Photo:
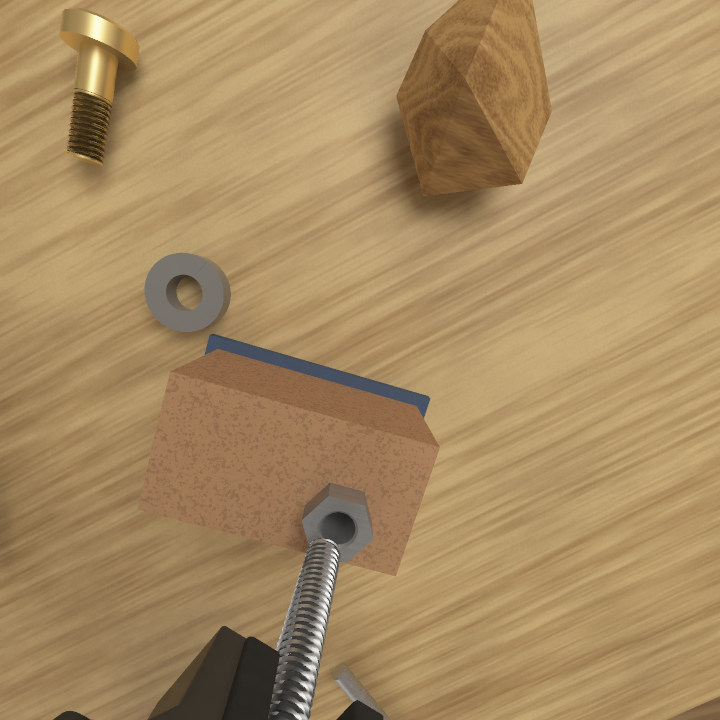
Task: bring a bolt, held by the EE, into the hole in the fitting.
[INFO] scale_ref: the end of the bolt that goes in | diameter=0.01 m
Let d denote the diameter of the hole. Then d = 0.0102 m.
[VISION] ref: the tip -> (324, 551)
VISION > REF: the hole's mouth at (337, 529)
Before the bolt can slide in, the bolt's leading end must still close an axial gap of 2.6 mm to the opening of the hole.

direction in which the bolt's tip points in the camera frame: [0.09, -0.23, 0.97]
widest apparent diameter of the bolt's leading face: 33 px
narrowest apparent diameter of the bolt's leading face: 29 px
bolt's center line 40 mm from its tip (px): (291, 683)
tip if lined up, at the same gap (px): (337, 534)
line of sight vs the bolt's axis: 38 degrees

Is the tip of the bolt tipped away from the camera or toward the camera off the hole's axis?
toward

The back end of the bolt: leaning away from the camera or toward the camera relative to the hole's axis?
away

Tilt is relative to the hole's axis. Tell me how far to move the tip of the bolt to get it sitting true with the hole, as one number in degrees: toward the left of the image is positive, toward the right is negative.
6°

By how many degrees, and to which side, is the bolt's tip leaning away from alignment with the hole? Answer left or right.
6 degrees, right
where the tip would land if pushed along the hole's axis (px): (324, 546)
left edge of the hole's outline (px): (320, 528)
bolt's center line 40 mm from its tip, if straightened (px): (312, 672)
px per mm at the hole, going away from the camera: 3.2

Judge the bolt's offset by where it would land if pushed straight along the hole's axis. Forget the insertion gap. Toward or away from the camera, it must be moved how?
Toward the camera
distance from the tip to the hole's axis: 6.5 mm
